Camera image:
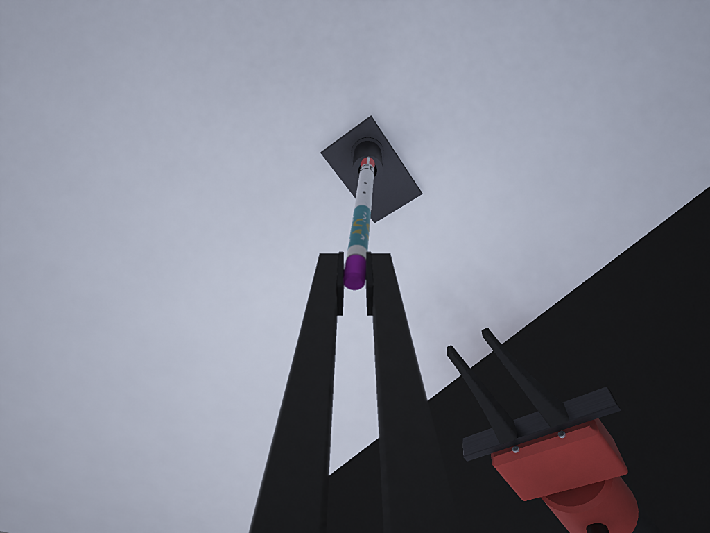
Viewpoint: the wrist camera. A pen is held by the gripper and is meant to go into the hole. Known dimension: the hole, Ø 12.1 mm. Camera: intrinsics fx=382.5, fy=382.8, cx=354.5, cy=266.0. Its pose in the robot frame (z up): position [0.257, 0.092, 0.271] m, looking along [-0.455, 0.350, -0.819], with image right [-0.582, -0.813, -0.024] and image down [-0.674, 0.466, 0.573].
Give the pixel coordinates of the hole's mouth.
(367, 170)
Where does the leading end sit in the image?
(368, 156)
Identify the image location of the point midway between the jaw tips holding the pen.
(354, 265)
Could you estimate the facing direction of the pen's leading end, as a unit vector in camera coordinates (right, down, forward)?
[0.07, -0.58, 0.81]
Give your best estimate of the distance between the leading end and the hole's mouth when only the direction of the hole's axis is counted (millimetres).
1.1 mm
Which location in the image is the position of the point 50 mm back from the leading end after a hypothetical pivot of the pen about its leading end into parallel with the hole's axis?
(369, 189)
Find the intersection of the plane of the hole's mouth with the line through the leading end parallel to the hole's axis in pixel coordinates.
(368, 156)
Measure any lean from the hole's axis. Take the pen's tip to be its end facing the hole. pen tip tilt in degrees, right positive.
3
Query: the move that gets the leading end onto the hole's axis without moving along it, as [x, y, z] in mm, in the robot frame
[-7.5, 6.0, 0.0]
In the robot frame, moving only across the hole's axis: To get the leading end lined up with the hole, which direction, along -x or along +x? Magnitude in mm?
-x, 7.5 mm
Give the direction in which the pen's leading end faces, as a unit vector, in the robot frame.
[-0.02, -0.04, -1.00]
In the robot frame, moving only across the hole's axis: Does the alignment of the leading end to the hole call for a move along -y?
no
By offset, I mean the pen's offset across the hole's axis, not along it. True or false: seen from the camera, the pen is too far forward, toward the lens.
True
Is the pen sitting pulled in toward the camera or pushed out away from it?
Pulled in toward the camera, 9.5 mm.
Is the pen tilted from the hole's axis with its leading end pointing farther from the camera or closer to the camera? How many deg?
closer, 1°
